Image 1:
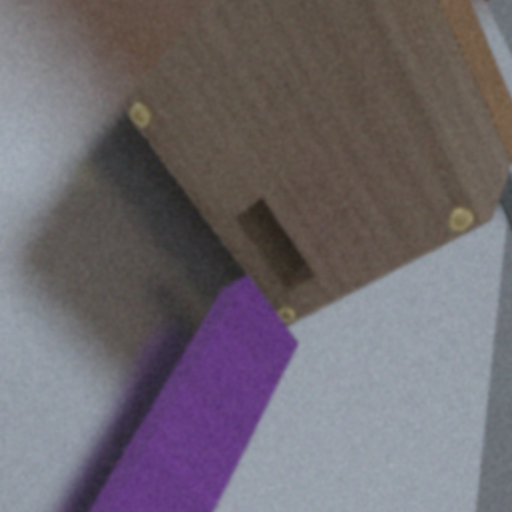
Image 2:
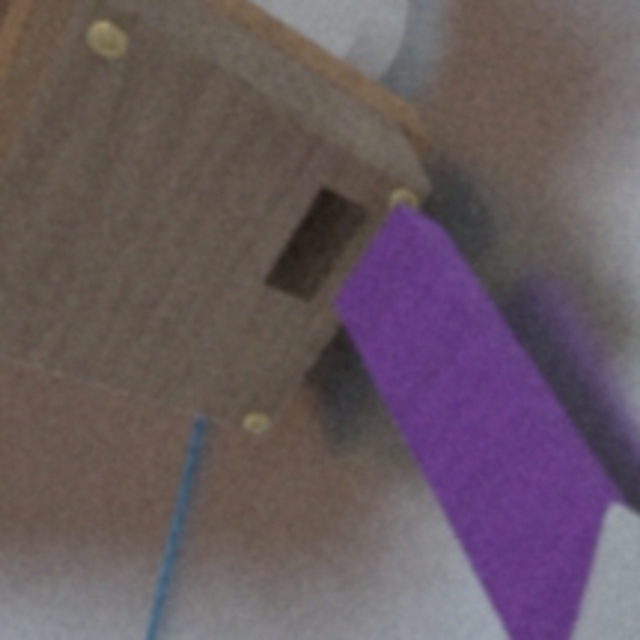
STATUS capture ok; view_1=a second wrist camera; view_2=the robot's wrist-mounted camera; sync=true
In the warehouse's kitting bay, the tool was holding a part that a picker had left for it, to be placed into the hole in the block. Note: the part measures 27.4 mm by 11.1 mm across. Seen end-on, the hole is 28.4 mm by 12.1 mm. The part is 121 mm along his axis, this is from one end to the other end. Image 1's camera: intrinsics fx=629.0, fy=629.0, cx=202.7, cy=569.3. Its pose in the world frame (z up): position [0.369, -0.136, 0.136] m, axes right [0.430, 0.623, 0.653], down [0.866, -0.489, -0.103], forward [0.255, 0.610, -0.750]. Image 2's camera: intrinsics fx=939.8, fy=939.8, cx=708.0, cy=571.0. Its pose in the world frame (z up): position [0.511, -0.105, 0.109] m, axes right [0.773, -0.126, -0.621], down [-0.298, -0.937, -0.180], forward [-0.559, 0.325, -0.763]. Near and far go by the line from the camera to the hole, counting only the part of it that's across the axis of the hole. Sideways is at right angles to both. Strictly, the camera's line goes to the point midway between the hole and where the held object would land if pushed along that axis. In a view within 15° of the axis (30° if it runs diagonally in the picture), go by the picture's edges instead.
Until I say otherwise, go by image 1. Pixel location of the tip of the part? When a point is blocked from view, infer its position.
(263, 313)
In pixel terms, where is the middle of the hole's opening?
(275, 247)
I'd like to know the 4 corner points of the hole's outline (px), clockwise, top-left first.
(233, 218), (262, 196), (316, 276), (287, 292)
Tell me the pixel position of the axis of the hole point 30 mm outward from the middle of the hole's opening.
(239, 305)
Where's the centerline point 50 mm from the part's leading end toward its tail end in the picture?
(198, 430)
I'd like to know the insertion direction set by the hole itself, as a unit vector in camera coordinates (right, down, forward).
[0.40, -0.79, 0.46]
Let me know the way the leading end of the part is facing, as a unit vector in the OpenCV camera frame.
[0.41, -0.83, 0.39]
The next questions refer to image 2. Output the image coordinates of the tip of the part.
(385, 260)
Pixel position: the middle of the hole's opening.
(316, 247)
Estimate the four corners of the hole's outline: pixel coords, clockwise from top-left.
(322, 185), (371, 211), (310, 304), (261, 283)
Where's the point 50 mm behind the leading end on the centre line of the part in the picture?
(467, 399)
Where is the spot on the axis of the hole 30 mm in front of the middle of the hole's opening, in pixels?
(345, 325)
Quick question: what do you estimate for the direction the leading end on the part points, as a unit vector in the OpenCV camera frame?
[-0.50, -0.72, 0.49]
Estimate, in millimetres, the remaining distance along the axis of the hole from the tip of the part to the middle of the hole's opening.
14.8 mm
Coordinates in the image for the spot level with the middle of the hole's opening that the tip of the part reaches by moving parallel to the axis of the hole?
(369, 224)
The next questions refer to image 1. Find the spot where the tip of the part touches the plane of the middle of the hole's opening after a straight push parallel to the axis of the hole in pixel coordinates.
(278, 286)
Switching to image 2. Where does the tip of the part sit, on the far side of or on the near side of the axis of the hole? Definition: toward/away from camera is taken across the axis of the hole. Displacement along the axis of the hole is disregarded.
Near side
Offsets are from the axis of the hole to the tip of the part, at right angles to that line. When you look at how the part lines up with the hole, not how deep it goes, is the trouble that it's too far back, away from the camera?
No
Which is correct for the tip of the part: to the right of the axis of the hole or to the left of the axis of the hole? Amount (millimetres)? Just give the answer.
Right, 13.1 mm
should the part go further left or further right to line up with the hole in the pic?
further left
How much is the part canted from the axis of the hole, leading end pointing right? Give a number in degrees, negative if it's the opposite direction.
-5
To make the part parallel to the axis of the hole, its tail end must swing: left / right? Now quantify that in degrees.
Left, 5°
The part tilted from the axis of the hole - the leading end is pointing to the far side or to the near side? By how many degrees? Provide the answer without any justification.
Near side, 1°
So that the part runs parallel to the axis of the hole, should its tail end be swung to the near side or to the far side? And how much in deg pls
Near side, 1°
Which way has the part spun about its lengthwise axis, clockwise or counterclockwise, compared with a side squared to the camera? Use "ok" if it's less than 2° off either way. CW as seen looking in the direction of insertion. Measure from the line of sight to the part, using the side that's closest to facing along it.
Counterclockwise
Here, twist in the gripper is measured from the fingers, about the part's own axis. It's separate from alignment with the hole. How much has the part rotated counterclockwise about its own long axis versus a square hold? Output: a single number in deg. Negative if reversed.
-12
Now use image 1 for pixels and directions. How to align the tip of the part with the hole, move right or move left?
Left
